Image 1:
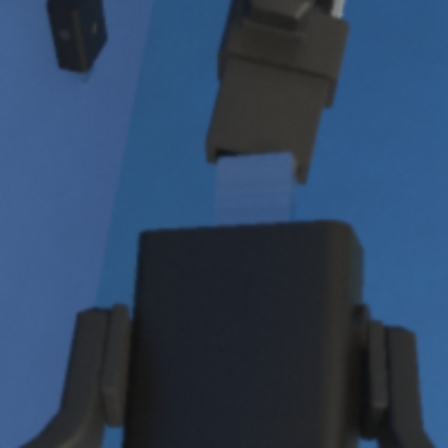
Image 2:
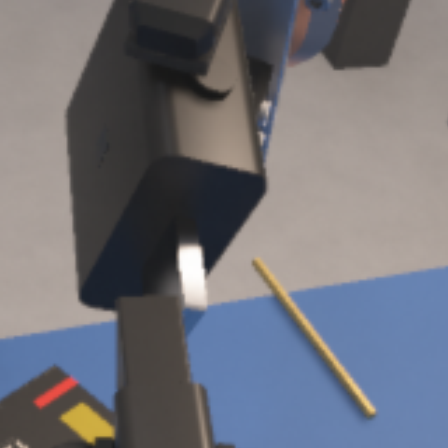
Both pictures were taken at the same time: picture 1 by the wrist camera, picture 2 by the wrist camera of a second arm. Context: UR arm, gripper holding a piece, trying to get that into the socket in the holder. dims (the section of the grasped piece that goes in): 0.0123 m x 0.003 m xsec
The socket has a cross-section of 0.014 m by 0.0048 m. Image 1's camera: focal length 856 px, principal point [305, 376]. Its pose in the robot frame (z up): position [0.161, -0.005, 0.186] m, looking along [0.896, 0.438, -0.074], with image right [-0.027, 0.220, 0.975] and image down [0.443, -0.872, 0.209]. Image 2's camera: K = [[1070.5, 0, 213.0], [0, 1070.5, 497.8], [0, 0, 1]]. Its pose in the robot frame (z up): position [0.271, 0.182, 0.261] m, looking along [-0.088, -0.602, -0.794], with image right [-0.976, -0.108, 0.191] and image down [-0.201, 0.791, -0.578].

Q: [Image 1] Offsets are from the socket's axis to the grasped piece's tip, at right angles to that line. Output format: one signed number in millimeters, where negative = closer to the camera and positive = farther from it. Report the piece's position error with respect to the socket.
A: -4.1

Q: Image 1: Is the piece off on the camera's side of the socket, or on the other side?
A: the camera's side

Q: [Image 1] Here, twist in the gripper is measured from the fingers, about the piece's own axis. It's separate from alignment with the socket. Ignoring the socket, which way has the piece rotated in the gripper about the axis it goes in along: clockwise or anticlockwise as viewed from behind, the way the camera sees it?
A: anticlockwise

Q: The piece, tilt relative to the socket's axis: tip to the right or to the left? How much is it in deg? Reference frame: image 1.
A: 9 degrees left

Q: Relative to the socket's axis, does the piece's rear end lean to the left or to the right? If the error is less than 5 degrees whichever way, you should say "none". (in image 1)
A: right

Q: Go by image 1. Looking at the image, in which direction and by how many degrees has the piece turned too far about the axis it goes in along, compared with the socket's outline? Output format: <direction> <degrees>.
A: counterclockwise 19

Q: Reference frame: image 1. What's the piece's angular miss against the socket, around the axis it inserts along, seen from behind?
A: 19 degrees counterclockwise

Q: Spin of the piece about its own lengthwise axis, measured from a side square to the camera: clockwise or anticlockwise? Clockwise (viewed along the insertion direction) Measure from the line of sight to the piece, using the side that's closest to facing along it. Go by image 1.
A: anticlockwise
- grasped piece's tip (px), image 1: [257, 158]
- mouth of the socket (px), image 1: [256, 163]
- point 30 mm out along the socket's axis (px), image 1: [215, 338]
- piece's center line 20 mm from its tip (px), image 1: [250, 280]
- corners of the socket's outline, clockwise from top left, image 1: [214, 147], [300, 167], [297, 179], [214, 160]
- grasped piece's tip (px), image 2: [177, 334]
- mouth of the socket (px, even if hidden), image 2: [146, 343]
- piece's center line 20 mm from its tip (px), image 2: [163, 211]
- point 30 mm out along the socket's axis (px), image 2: [128, 187]
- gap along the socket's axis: 1.1 mm
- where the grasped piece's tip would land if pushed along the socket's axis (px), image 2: [178, 341]
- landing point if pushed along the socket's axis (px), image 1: [258, 152]

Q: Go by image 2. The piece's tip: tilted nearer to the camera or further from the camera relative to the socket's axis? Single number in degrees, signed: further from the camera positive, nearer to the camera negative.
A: 9
